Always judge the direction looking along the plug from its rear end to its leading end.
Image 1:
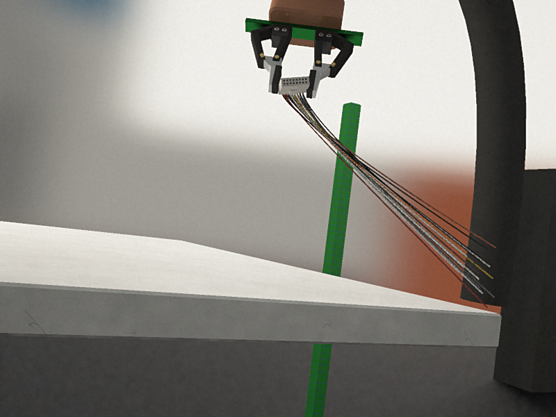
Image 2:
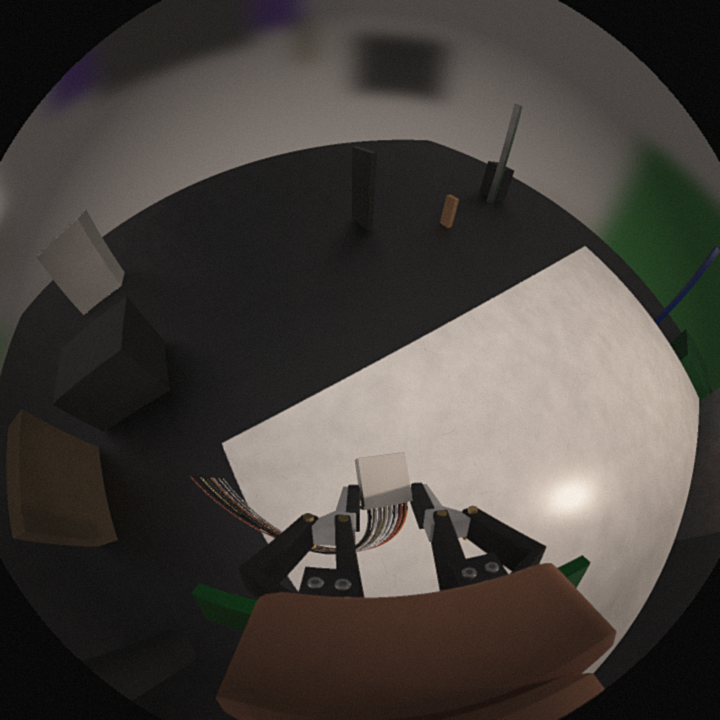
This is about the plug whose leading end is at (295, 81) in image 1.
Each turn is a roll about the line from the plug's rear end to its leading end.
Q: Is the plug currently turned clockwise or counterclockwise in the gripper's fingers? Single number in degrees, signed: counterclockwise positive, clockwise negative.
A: -14

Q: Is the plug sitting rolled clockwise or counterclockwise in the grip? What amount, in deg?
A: clockwise, 14 deg
